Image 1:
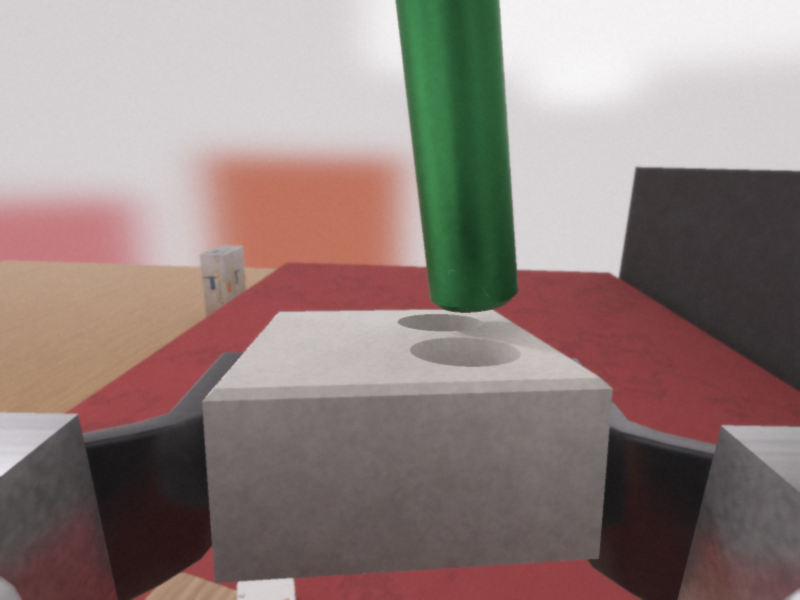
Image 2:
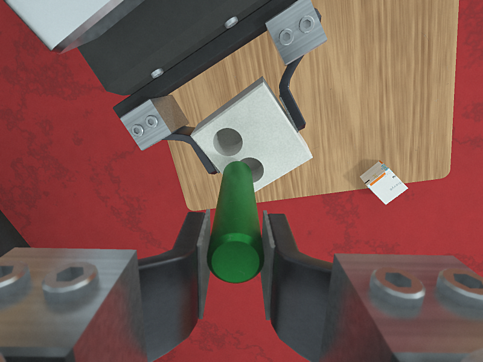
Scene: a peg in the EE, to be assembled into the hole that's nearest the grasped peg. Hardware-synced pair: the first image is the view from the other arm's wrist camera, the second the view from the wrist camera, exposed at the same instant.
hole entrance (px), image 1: (439, 321)
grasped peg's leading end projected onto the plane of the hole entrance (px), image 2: (237, 170)
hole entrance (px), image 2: (249, 170)
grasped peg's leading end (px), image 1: (474, 301)
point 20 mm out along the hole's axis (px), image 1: (442, 185)
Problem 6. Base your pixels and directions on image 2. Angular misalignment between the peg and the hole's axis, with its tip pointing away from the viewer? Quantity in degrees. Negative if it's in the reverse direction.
10
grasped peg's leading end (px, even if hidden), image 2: (237, 174)
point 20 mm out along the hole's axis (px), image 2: (248, 192)
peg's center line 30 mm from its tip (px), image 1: (453, 76)
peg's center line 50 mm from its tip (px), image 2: (236, 225)
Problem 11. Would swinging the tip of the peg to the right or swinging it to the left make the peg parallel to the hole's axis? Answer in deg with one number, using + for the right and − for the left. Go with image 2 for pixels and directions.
2
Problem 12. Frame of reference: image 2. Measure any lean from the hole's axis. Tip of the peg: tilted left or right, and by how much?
Left by 2°
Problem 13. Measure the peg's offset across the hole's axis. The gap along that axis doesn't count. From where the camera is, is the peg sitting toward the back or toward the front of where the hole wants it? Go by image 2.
back
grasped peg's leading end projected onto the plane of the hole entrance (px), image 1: (473, 325)
